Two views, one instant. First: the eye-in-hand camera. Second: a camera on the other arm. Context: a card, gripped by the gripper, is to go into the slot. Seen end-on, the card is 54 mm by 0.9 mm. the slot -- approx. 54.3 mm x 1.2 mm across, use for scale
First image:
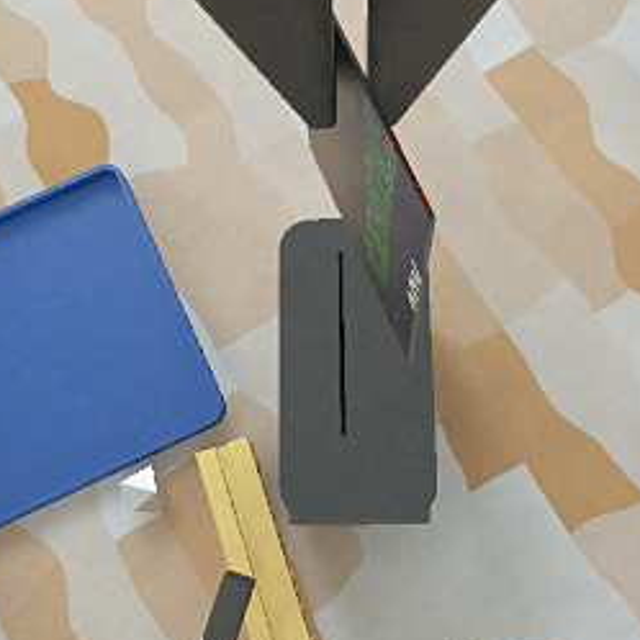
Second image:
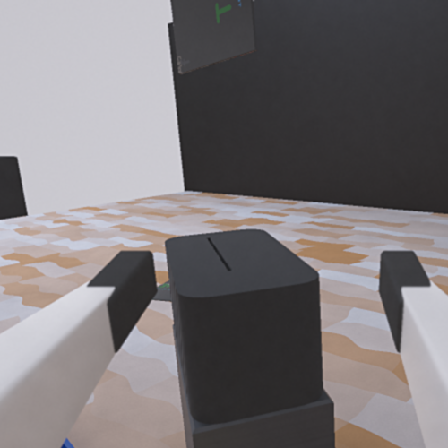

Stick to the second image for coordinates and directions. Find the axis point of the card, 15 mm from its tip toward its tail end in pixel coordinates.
[209, 19]
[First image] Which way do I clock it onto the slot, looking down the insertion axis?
Clockwise
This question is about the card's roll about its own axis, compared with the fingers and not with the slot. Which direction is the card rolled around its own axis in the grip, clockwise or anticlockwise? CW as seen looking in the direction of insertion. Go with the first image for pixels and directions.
anticlockwise
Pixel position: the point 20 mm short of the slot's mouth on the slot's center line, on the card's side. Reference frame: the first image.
[340, 326]
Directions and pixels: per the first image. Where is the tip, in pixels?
[359, 250]
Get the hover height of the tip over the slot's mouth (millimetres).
68.9 mm
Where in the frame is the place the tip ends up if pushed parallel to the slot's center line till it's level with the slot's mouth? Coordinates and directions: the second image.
[228, 246]
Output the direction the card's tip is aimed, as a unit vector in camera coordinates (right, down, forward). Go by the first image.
[0.07, 0.29, 0.95]
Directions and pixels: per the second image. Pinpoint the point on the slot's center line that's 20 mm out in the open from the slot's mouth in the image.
[213, 200]
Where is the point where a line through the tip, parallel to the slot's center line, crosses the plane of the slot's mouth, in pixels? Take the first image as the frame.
[359, 317]
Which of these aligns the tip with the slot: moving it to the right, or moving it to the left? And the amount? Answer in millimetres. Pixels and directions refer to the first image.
left, 5.2 mm
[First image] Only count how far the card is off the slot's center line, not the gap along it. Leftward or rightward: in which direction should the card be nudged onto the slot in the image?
Leftward
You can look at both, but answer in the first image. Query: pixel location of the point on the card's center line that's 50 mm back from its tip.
[354, 158]
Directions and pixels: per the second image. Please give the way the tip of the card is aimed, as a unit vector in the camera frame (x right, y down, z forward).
[0.06, 0.98, 0.21]
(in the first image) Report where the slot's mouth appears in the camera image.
[341, 340]
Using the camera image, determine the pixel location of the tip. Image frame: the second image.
[213, 63]
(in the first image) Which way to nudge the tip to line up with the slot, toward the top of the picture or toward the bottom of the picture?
down
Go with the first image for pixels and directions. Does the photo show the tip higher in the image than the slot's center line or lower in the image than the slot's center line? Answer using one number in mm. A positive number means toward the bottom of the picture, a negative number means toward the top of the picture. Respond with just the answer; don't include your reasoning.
-6.9
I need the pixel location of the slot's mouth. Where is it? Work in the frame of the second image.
[217, 252]
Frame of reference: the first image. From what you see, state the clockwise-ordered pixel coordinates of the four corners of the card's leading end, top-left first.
[312, 155], [316, 154], [408, 353], [404, 354]
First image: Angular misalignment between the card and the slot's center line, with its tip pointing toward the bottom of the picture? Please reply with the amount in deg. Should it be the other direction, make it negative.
2
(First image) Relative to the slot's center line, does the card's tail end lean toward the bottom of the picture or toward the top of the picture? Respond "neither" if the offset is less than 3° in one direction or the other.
neither
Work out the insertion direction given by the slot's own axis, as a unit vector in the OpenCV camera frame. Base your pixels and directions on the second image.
[0.04, 0.97, 0.24]
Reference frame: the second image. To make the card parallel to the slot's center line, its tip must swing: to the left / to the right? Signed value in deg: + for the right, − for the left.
-1
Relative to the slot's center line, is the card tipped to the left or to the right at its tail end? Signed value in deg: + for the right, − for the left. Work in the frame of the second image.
-1
